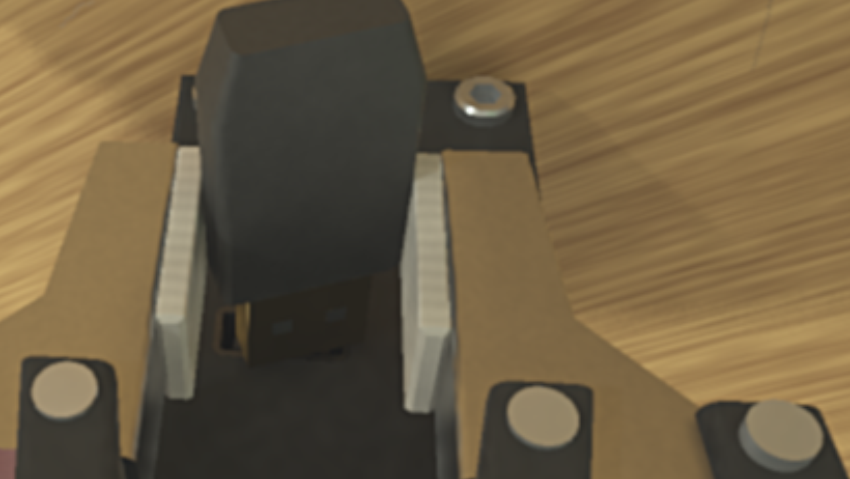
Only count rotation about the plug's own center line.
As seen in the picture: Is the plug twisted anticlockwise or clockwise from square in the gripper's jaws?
anticlockwise

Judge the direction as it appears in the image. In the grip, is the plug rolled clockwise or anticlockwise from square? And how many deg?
anticlockwise, 19.5°

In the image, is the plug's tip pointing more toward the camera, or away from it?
away
